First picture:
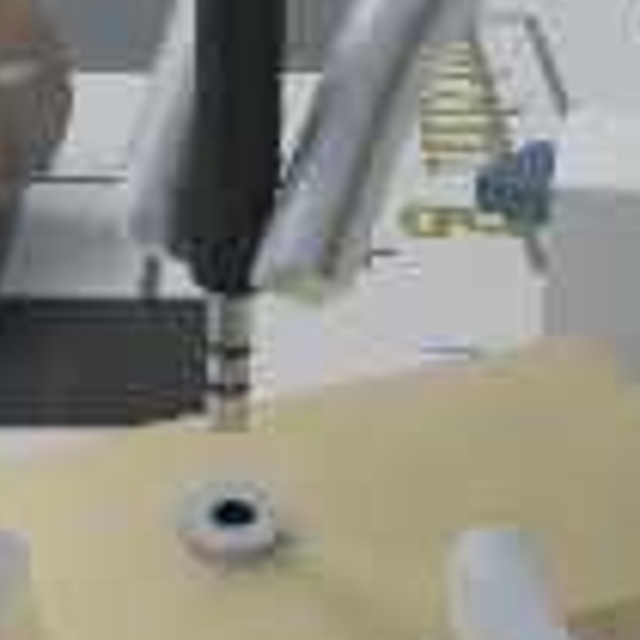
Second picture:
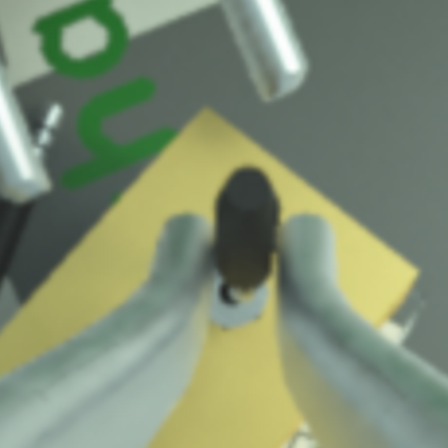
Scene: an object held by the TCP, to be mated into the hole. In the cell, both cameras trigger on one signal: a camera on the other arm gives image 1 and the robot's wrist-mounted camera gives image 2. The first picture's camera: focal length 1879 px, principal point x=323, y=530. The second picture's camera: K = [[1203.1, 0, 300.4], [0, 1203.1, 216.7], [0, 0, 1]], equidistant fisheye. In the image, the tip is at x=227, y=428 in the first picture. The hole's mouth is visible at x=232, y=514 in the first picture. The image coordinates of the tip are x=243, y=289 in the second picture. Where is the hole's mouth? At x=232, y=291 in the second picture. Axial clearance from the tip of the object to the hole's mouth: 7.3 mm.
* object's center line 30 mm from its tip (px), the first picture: x=239, y=82
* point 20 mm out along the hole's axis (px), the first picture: x=238, y=307
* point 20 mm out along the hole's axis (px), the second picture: x=231, y=248
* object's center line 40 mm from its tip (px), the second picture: x=248, y=197
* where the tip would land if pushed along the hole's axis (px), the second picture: x=243, y=303
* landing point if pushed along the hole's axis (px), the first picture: x=225, y=499
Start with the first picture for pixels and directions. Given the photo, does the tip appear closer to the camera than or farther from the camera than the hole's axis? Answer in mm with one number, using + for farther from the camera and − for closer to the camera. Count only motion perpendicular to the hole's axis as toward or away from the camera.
2
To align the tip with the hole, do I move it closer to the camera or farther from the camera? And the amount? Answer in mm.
closer, 2 mm
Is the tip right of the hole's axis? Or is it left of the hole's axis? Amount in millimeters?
left, 1 mm
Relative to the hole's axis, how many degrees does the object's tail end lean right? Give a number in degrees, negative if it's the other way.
0.6
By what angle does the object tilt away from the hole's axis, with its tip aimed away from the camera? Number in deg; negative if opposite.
-2.0
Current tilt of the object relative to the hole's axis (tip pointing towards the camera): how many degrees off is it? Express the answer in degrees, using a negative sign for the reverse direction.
2.0
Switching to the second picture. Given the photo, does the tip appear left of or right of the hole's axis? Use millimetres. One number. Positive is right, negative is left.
2
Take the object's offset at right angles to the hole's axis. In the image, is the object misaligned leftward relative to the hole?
No
